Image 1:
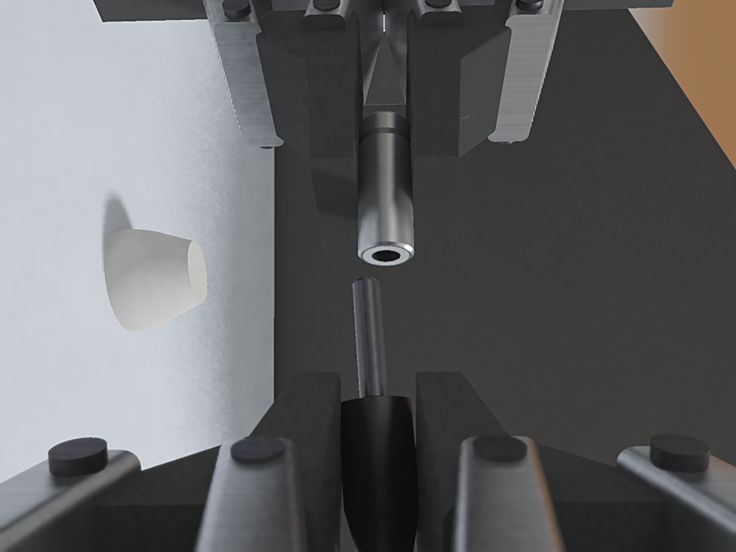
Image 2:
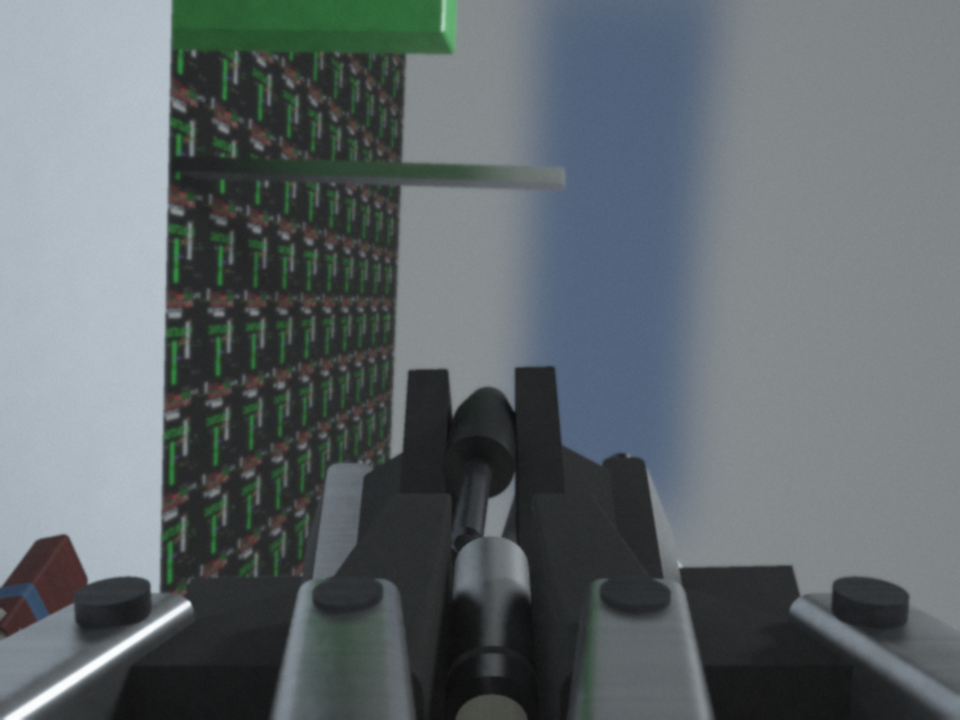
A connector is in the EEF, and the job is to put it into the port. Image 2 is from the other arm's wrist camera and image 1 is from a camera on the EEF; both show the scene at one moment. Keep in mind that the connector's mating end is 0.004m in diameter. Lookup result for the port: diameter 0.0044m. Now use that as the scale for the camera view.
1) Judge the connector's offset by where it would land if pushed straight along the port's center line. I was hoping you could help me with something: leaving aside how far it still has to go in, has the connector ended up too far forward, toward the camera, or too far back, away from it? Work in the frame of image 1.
back
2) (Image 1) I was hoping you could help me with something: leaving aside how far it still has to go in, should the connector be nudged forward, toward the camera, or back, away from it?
forward
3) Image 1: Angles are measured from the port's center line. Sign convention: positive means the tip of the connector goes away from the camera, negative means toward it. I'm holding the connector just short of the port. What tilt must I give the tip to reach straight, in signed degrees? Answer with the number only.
3
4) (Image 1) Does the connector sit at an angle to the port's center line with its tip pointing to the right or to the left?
left
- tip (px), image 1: (365, 280)
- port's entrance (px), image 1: (386, 255)
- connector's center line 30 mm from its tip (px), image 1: (381, 493)
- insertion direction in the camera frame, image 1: [-0.01, -0.92, 0.39]
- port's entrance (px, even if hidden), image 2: (491, 566)
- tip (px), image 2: (465, 544)
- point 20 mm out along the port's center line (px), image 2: (491, 483)
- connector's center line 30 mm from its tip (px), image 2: (484, 429)
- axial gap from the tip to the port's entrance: 4 mm
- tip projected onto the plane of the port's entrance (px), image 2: (464, 560)
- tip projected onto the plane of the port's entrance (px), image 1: (365, 258)
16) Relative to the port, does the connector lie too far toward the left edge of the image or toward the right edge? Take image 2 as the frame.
It lies too far toward the left edge.
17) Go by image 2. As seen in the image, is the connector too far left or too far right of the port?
Too far left
